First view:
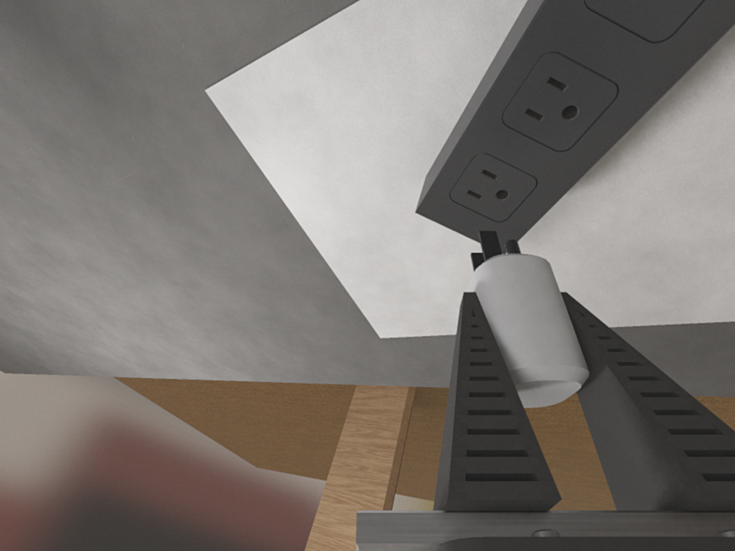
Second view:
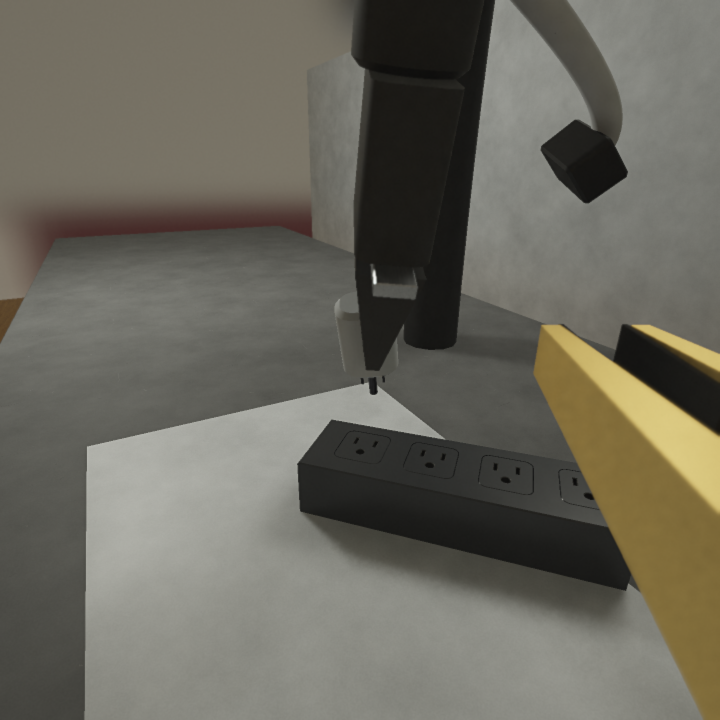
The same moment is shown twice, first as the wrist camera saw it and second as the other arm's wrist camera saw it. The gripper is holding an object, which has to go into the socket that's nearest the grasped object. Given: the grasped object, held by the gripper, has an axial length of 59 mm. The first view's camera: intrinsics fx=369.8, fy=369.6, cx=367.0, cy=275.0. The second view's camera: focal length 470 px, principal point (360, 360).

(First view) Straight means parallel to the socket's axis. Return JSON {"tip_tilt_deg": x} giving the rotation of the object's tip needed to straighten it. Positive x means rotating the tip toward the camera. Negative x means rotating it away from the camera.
{"tip_tilt_deg": -9}
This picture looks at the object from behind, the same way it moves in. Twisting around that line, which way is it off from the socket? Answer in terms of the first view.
Counterclockwise.
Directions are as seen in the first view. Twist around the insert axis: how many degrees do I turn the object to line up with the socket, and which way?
19°, clockwise
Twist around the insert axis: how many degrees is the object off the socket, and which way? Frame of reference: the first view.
19°, counterclockwise
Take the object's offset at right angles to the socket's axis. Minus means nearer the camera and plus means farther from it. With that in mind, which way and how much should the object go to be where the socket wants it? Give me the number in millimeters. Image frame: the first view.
+5.2 mm
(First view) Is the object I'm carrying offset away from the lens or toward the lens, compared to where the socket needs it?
It's offset toward the lens.
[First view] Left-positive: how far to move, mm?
3.4 mm
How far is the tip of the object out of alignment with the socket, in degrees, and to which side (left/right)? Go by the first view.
14 degrees, left
